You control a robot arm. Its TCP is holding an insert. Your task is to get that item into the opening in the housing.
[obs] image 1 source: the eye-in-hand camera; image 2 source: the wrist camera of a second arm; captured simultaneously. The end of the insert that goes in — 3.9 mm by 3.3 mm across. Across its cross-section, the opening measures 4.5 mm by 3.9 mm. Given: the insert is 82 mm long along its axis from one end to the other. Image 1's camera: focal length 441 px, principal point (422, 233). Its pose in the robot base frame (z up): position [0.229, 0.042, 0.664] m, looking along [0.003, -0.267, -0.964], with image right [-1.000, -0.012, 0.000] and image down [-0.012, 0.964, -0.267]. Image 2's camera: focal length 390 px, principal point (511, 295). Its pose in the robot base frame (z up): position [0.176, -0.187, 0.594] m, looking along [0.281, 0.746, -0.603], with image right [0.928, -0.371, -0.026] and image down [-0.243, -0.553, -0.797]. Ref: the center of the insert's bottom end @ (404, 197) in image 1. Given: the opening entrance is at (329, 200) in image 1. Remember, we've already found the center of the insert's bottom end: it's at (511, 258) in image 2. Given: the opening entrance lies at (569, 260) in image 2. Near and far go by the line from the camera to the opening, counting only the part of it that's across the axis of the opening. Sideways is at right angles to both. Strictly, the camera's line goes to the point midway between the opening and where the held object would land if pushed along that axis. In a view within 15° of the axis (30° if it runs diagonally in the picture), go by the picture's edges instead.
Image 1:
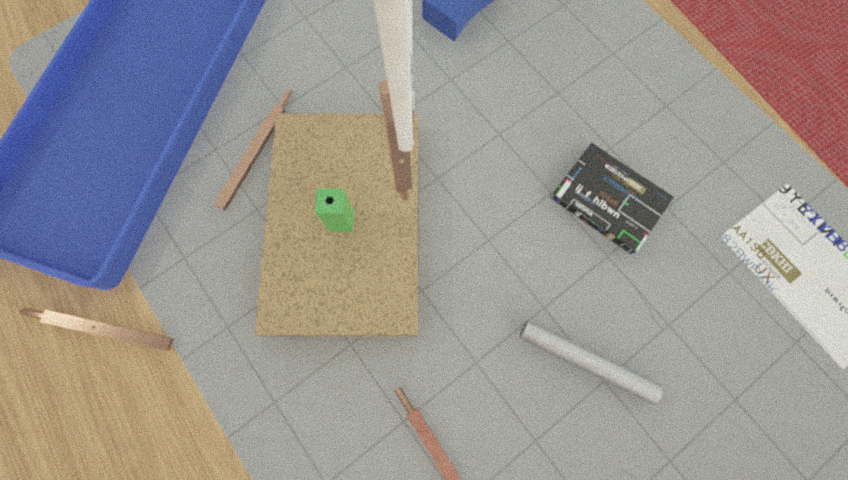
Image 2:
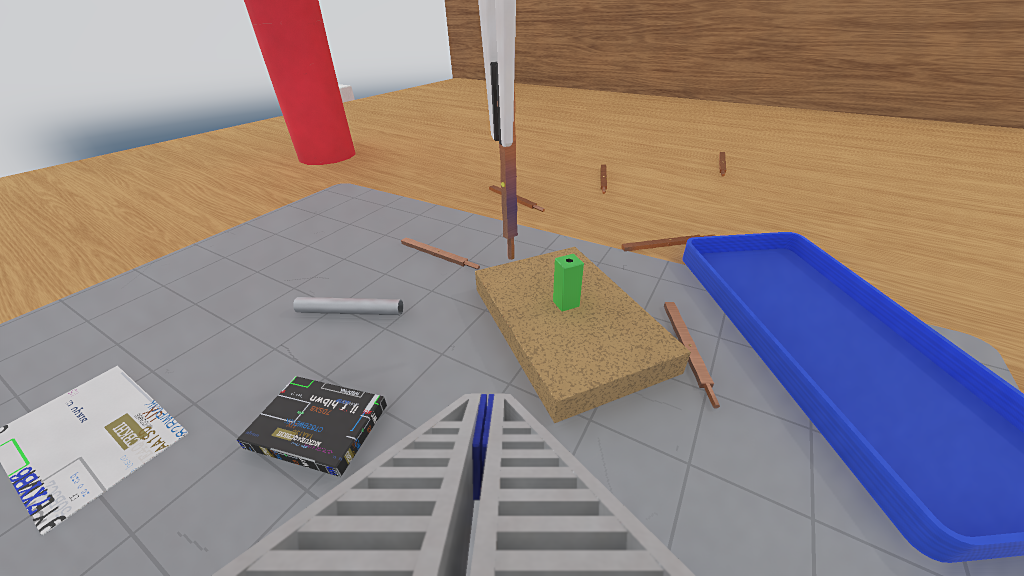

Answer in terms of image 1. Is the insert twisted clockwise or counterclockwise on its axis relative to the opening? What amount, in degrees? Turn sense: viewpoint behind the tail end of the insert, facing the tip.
Can't tell exactly from this view: probably between 9° counterclockwise and 39° counterclockwise. A closer look or another angle would help.
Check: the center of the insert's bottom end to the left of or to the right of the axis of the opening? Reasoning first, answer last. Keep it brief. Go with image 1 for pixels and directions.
Tip at (404, 197), opening at (329, 200)
Gap along the axis ≈ 9.3 mm
Pushed straight in, it lands at (405, 204)
Its miss has a component of 70.0 px right
Scale that way ≈ 2.23 px/mm
Offset = 70.0 / 2.23 = 31.4 mm
Final answer: Right
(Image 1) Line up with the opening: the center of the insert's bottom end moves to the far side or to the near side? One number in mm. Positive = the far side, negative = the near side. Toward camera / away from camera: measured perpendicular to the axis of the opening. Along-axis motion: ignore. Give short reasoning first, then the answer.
Image 1: tip at (404, 197), opening at (329, 200)
Image 2: tip at (511, 258), opening at (569, 260)
Let g be the gap along the axis, d the offset away from image 1's camera, and s the offset to the right in image 1
s ≈ 31.4 mm
In image 1 it looks -14.7 mm out along the axis: 0.39 g + 0.9 d - 0.18 s = -14.7
In image 2 it looks -0.6 mm out along the axis: 0.85 g - 0.33 d - 0.42 s = -0.6
Solving: g = 9.3 mm, d = -14.1 mm
Final answer: 14.1
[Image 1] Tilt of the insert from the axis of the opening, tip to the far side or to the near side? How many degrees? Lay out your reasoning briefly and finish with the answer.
If it were straight, the insert would be seen about 20° from end-on
It's seen about 20° from end-on
Its tail end leans 20 - 20 = 0°
Final answer: 0°
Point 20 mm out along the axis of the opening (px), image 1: (319, 183)
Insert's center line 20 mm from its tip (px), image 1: (402, 179)
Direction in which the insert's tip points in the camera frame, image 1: [0.00, 0.27, 0.96]
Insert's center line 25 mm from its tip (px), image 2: (509, 214)
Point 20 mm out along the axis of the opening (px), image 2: (571, 228)
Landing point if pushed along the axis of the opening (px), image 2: (511, 272)
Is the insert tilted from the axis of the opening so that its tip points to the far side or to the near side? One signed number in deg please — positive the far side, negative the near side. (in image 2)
0
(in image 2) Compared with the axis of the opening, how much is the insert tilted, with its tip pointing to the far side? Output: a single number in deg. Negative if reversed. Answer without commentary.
0
